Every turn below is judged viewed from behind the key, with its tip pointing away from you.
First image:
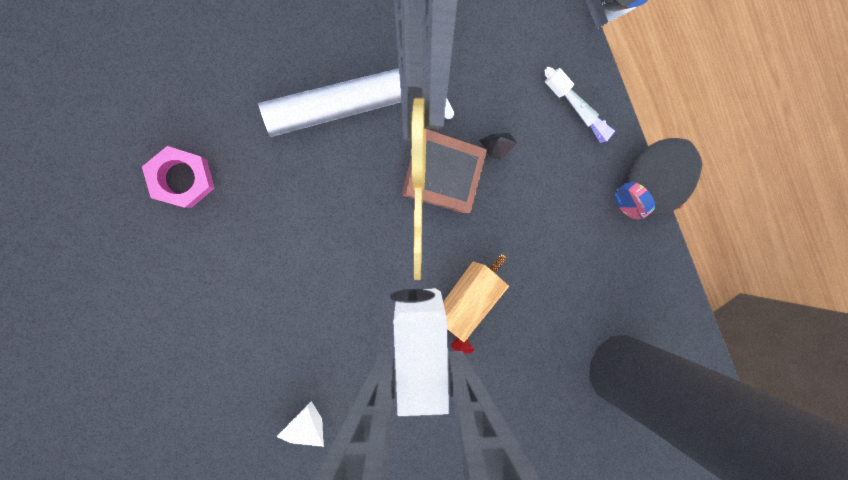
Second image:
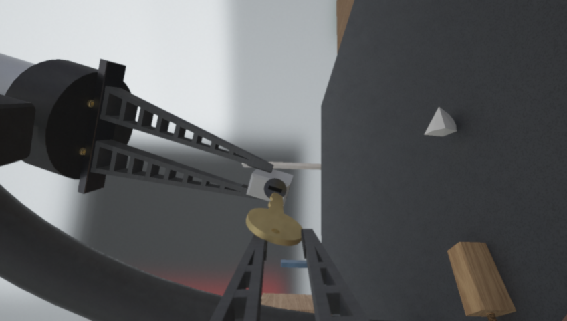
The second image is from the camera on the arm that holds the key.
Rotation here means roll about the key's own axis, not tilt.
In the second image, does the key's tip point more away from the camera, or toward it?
Away
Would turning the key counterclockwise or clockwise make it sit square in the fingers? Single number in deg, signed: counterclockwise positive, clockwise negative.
21
